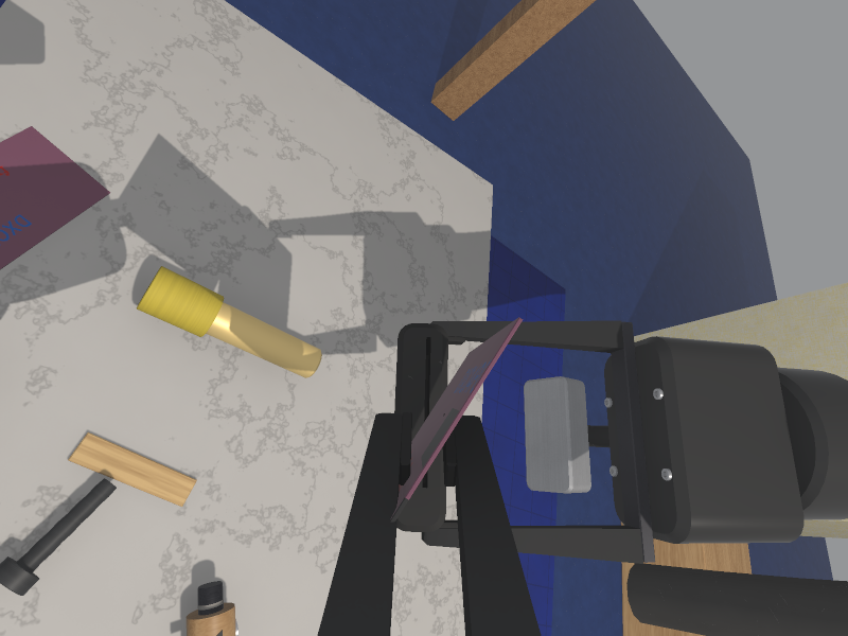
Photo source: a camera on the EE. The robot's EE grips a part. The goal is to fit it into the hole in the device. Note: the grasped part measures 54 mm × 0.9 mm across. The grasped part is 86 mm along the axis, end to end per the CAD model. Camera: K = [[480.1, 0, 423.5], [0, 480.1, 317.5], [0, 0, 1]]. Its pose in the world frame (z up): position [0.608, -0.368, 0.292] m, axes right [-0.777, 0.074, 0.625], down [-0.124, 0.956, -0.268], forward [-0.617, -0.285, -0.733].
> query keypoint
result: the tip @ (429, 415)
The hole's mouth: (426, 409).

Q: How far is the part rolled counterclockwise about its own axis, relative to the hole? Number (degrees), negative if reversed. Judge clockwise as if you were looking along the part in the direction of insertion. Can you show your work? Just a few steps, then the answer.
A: Across its tip, its midline runs from (390, 477) to (467, 356)
Matched to the hole, that would run from (427, 489) to (431, 345)
So it's rolled about 32° clockwise
So: -32

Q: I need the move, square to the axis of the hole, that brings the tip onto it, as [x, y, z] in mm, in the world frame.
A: [0.7, -2.6, -0.5]

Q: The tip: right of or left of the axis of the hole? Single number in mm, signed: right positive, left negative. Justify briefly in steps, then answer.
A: Tip at (429, 415), hole at (426, 409)
Gap along the axis ≈ 3.0 mm
Pushed straight in, it lands at (429, 416)
Its miss has a component of 2.8 px right
Scale that way ≈ 2.71 px/mm
Offset = 2.8 / 2.71 = 1.0 mm
So: +1.0

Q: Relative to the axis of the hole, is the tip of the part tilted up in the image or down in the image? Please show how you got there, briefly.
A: Tip at (429, 415)
50 mm back along its center line: (436, 425)
If it were straight, that would be at (435, 400)
The difference has a component of 24.6 px down in the image
At about 3.9 px/mm, that's 24.6 / 3.9 = 6.3 mm
Its back end leans asin(6.3 / 50) = 7° that way, so its tip points up in the image
So: Up

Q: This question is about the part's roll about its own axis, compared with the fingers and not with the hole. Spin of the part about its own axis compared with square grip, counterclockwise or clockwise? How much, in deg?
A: Clockwise, 32°

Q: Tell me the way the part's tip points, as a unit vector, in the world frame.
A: [-0.61, -0.14, -0.78]

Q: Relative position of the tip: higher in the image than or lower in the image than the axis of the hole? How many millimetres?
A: Lower, 2.6 mm

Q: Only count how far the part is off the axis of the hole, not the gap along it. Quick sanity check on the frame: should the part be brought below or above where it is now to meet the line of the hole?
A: Above
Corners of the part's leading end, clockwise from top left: (466, 355), (468, 357), (391, 477), (389, 476)
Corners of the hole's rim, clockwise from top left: (426, 338), (430, 338), (427, 486), (422, 485)
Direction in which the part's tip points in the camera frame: [-0.02, 0.15, 0.99]
